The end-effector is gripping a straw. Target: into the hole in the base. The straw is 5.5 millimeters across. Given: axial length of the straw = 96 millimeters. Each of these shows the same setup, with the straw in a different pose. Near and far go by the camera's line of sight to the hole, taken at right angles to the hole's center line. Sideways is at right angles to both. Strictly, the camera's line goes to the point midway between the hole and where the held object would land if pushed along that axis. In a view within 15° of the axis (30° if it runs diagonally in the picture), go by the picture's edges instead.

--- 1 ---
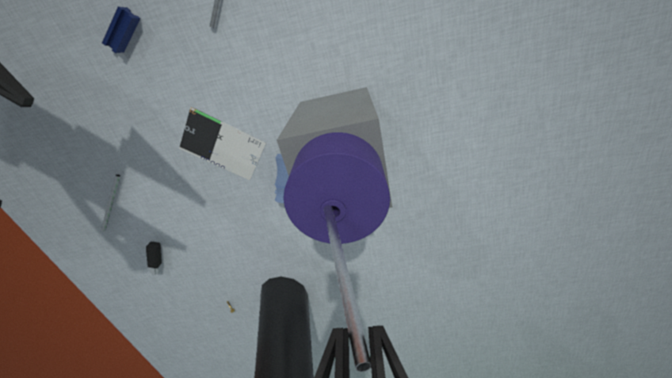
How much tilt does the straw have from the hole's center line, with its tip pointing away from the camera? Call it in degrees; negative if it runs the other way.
1.1

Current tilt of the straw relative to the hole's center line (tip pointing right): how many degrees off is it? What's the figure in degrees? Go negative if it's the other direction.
-9.8
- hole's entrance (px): (333, 211)
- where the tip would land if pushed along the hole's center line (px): (328, 208)
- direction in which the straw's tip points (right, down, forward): [-0.16, -0.48, 0.87]

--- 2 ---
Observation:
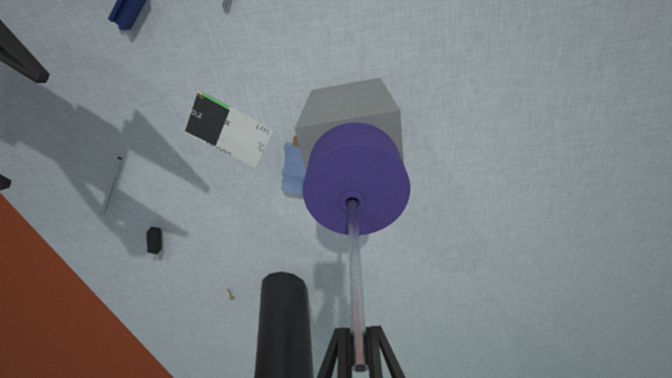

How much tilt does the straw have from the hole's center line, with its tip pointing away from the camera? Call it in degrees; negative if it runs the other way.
0.0

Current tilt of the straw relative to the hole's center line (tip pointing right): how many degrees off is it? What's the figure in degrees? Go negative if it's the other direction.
0.0
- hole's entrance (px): (352, 203)
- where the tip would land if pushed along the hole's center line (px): (352, 203)
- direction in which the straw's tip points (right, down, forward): [0.01, -0.51, 0.86]

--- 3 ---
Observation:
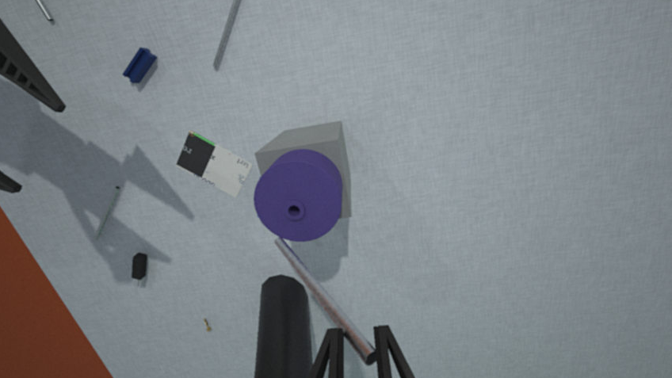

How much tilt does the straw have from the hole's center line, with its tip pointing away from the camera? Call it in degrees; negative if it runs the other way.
17.5

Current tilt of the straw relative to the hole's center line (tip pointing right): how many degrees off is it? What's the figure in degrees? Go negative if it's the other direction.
-26.6
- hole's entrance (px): (294, 210)
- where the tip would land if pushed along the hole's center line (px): (292, 210)
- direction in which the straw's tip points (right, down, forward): [-0.49, -0.25, 0.83]

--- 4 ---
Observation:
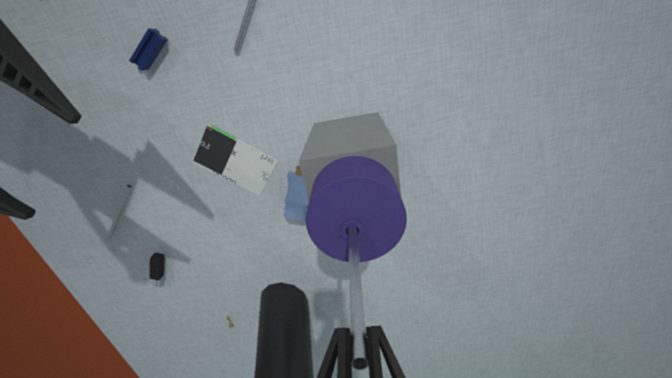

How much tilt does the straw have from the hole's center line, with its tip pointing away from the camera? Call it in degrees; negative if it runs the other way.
7.4
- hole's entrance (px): (352, 231)
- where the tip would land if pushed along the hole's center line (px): (352, 226)
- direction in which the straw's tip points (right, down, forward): [0.01, -0.32, 0.95]

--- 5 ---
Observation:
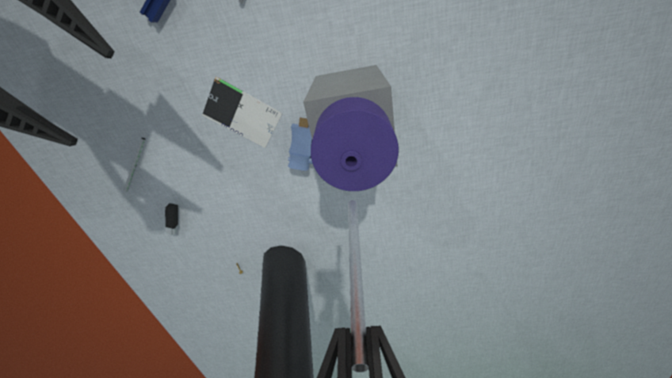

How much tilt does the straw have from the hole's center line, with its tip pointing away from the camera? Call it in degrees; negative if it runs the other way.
0.1

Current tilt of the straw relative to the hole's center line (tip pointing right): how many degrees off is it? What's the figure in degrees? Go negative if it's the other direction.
-0.1
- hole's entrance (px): (351, 161)
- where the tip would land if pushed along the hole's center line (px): (350, 167)
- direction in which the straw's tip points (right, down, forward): [0.01, -0.51, 0.86]

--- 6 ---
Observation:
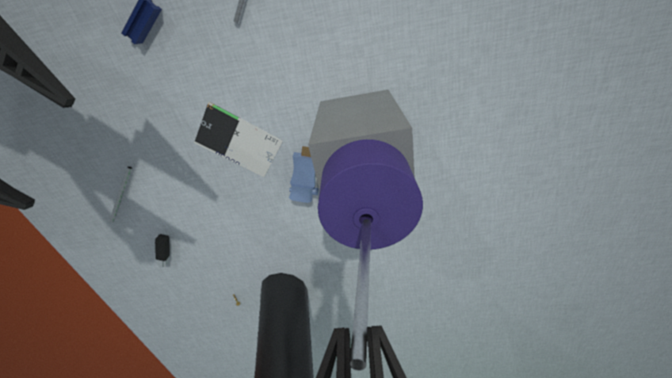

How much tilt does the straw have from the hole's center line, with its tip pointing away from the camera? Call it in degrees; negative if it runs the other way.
9.9

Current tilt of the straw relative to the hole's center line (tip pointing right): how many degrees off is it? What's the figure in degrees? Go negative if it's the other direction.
4.8
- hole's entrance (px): (366, 219)
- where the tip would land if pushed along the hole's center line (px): (366, 222)
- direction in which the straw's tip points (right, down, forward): [0.11, -0.37, 0.92]

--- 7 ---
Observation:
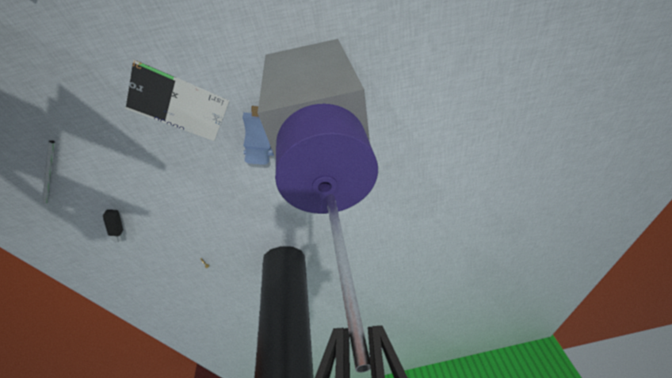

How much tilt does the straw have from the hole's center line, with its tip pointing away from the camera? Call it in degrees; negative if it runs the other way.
7.7
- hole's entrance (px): (324, 187)
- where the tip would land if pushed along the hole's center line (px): (327, 183)
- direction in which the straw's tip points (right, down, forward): [-0.14, -0.56, 0.82]

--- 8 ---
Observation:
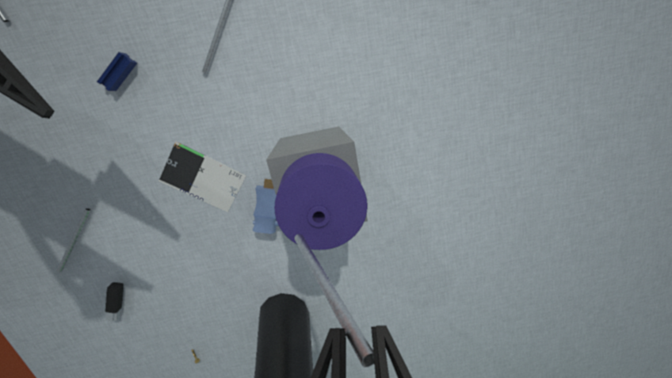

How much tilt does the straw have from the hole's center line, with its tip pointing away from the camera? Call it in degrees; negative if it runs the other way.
2.1

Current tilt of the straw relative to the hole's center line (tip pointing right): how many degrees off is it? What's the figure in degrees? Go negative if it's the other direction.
-15.2
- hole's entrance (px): (318, 217)
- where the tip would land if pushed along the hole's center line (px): (300, 221)
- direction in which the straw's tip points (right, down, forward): [-0.37, -0.26, 0.89]
